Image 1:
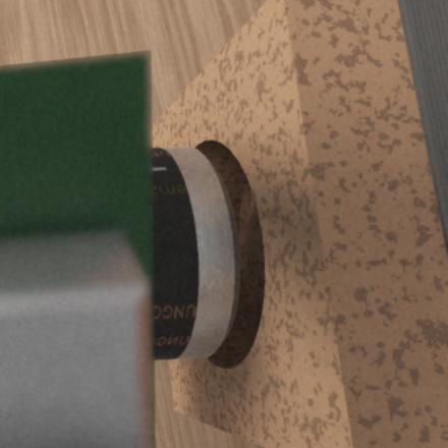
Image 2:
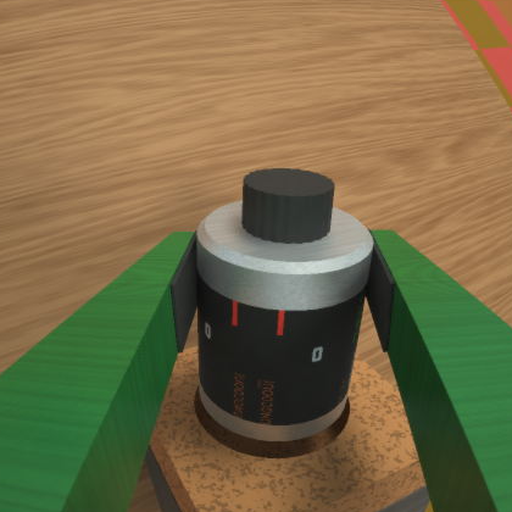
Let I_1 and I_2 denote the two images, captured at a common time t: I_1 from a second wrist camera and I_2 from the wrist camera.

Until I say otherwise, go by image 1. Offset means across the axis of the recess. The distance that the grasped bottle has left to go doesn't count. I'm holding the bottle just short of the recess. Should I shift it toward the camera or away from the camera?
I should shift it toward the camera.

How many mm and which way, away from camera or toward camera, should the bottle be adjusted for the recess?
1 mm toward the camera.
